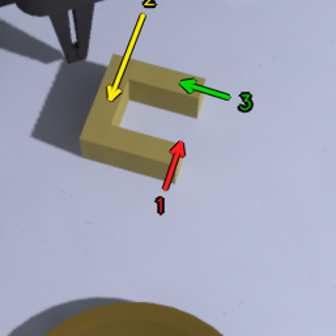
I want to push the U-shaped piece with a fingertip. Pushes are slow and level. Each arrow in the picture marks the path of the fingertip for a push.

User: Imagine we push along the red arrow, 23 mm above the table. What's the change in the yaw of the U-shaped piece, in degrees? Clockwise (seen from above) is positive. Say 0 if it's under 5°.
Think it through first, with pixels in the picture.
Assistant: The push goes from (165, 188) to (180, 143).
In the picture, it goes mostly up.
The center of mass is at (136, 116). Projected to the push's height, it's at (136, 109).
The push's line passes right of the center of mass.
Pushing up, right of the center of mass, turns it counterclockwise.
Answer: -21
